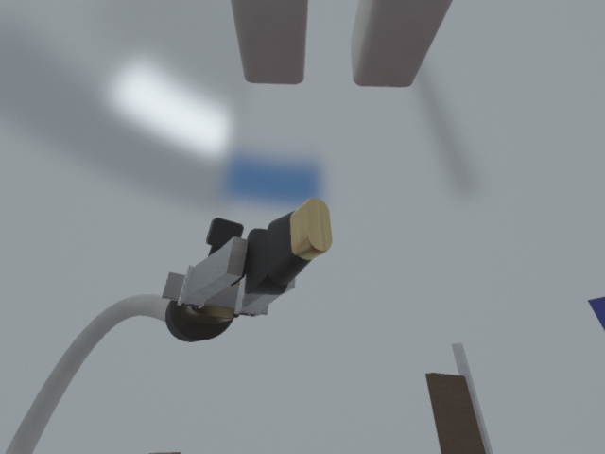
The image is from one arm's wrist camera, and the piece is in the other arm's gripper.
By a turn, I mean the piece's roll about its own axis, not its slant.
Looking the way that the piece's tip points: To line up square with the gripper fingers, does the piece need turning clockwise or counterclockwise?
Counterclockwise
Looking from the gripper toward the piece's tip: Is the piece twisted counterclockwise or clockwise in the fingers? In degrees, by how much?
Clockwise, 8 degrees
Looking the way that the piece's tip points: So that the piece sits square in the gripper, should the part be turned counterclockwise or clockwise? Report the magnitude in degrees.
Counterclockwise, 8 degrees
